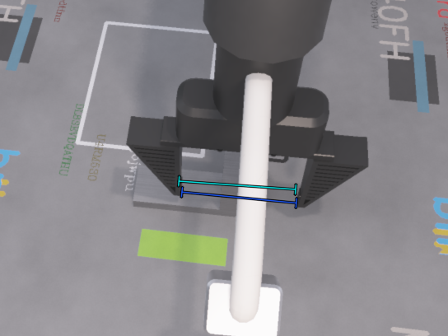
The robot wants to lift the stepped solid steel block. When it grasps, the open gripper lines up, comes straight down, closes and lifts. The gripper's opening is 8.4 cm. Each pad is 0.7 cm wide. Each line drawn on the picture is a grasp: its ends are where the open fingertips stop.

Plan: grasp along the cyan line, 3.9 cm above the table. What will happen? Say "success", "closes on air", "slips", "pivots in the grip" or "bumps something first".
success
